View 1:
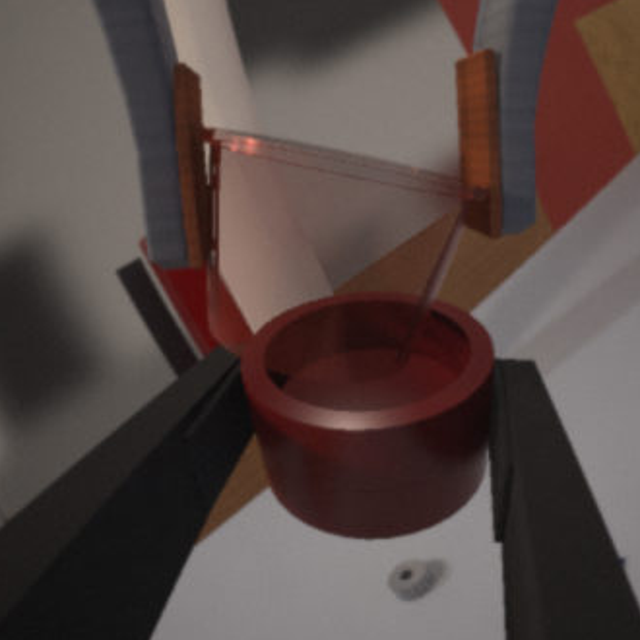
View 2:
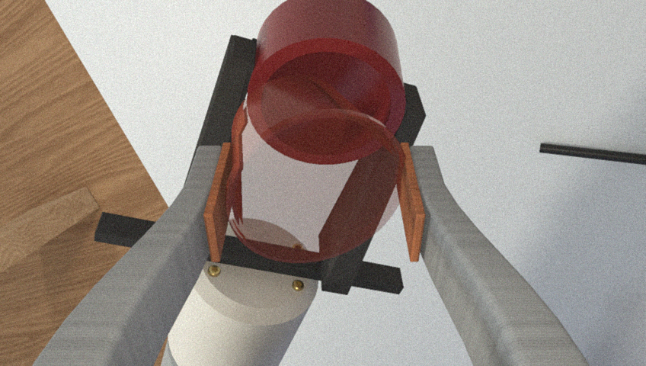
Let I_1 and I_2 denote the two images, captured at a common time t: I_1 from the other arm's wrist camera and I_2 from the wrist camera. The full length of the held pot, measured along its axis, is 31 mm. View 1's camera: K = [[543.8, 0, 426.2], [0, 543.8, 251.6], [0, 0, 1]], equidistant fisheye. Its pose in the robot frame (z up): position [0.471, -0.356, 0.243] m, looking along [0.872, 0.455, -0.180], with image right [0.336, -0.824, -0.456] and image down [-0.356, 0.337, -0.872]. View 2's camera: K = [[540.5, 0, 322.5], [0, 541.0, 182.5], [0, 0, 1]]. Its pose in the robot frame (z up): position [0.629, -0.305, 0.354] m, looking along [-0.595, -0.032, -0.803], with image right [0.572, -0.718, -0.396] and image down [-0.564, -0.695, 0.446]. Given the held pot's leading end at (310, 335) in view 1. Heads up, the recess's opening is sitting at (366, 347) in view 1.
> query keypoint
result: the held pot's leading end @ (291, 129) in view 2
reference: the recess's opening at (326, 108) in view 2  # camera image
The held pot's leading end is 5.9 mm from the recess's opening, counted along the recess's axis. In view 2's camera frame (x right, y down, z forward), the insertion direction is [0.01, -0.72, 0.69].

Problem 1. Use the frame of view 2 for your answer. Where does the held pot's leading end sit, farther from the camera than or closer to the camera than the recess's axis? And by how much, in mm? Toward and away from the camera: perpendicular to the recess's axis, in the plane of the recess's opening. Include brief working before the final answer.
View 2: leading end at (291, 129), recess at (326, 108)
View 1: leading end at (310, 335), recess at (366, 347)
Let g be the gap along the axis, d the offset away from view 2's camera, and s the offset to the right in view 2
s ≈ -9.9 mm
In view 2 it looks 6.4 mm out along the axis: 0.62 g + 0.78 d + 0.04 s = 6.4
In view 1 it looks 2.5 mm out along the axis: 0.85 g - 0.52 d + 0.04 s = 2.5
Solving: g = 5.9 mm, d = 4.0 mm
Answer: Farther, 4.0 mm
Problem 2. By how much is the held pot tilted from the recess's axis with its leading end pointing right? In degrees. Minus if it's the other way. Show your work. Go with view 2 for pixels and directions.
Leading end at (291, 129)
30 mm back along its center line: (318, 191)
If it were straight, that would be at (285, 206)
The difference has a component of 32.8 px right
At about 3.96 px/mm, that's 32.8 / 3.96 = 8.3 mm
Its tail end leans asin(8.3 / 30) = 16° that way, so its leading end points left
Answer: -16
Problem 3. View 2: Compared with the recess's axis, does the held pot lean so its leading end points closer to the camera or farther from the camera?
Farther
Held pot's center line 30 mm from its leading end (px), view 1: (344, 162)
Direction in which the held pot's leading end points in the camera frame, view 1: [-0.23, 0.96, 0.17]
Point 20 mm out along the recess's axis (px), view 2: (325, 154)
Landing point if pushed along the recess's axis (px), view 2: (292, 116)
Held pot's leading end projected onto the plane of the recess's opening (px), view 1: (313, 364)
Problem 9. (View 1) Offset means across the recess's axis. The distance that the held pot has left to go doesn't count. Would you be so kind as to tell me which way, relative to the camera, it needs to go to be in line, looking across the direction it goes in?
Away from the camera
